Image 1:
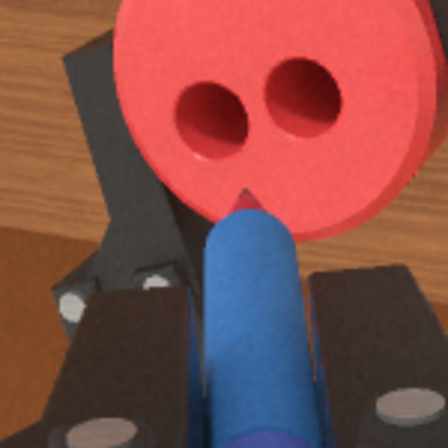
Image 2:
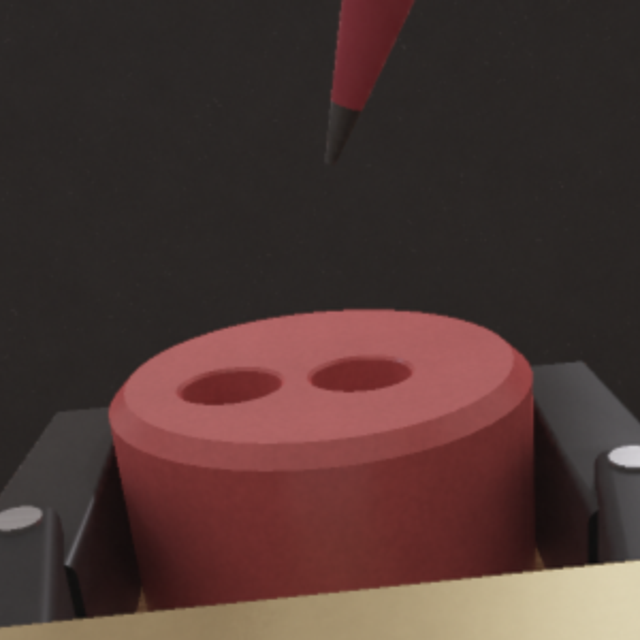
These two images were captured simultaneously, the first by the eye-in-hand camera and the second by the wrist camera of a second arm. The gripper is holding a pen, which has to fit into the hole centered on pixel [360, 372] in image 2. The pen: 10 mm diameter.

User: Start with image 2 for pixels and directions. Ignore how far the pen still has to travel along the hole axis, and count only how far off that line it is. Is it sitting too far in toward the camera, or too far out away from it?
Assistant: Too far in toward the camera

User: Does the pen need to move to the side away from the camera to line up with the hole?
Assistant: Yes

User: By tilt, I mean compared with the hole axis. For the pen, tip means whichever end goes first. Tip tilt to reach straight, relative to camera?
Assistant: 5° toward the camera.

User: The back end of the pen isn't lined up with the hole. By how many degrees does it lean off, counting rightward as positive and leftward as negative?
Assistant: +22°

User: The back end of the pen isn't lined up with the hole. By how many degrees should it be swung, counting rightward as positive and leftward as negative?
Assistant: -22°

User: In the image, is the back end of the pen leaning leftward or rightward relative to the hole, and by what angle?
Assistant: Rightward, 22°

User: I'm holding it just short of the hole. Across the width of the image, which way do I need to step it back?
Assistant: To the right.

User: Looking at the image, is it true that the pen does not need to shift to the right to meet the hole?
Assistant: No

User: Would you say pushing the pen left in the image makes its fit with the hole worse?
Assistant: Yes
